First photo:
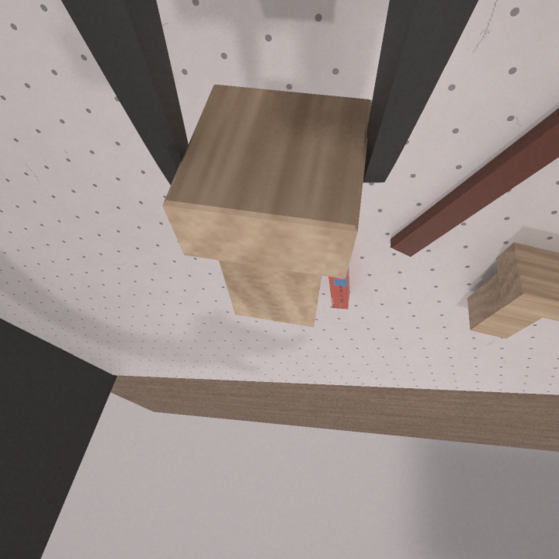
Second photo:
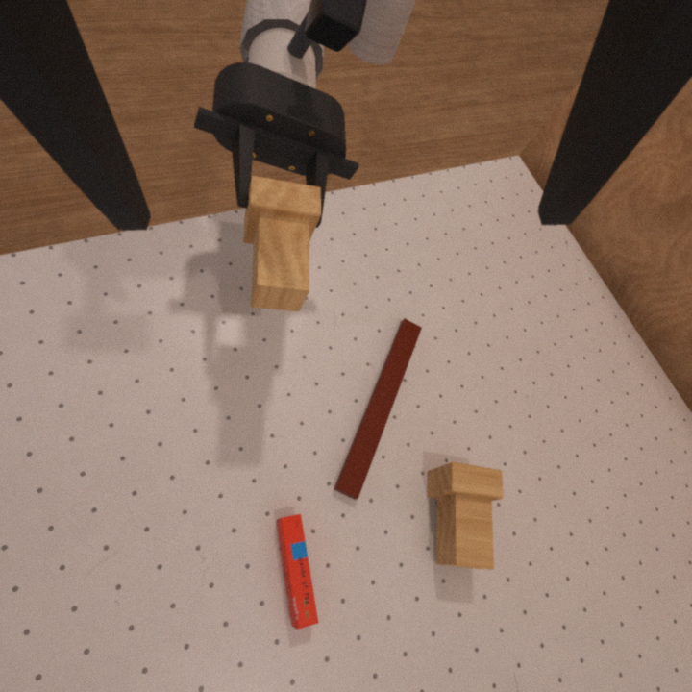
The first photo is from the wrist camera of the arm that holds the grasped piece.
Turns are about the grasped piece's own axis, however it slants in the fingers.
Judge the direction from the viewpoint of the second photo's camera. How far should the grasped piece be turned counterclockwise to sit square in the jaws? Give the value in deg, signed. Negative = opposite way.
-11
